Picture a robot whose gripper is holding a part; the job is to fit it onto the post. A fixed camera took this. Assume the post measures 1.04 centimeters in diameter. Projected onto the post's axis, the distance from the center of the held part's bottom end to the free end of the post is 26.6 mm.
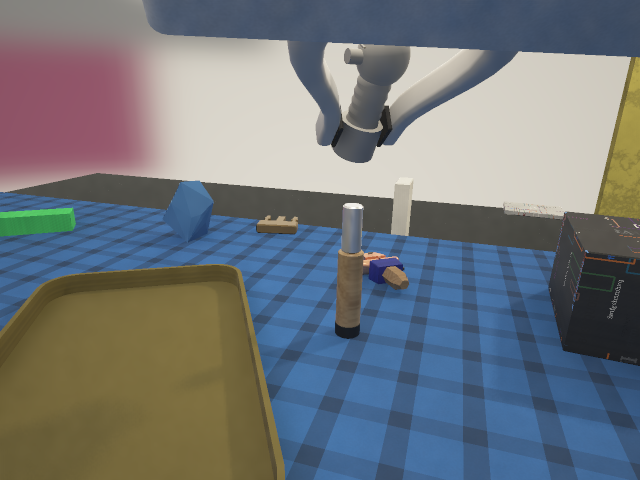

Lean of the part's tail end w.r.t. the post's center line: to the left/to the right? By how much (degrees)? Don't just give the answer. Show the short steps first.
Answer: Lower end at (352, 151)
30 mm back along its center line: (371, 92)
If it were straight, that would be at (355, 85)
The difference has a component of 16.0 px to the right
At about 2.23 px/mm, that's 16.0 / 2.23 = 7.2 mm
Its tail end leans asin(7.2 / 30) = 14° that way, so its lower end points to the left
Final answer: right, 14°
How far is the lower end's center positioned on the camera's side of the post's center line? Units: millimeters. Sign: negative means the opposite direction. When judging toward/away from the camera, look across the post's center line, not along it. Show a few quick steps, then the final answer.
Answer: Lower end at (352, 151), post at (353, 204)
Gap along the axis ≈ 26.6 mm
Pushed straight on, it lands at (349, 205)
Its miss has a component of 0.3 px nearer to the camera
Scale that way ≈ 0.47 px/mm
Offset = 0.3 / 0.47 = 0.6 mm
Final answer: 0.6
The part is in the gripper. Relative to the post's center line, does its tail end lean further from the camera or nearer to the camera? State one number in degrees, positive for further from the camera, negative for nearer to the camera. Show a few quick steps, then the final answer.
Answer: If it were straight, the part would be seen about 83° from end-on
It's seen about 61° from end-on
Its tail end leans 83 - 61 = 22° nearer to the camera, so its lower end points further from the camera
Final answer: -22
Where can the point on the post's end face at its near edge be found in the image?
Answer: (353, 207)
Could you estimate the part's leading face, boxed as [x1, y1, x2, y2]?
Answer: [332, 140, 372, 163]
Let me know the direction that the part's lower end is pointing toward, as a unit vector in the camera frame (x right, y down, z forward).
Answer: [-0.23, 0.71, 0.66]
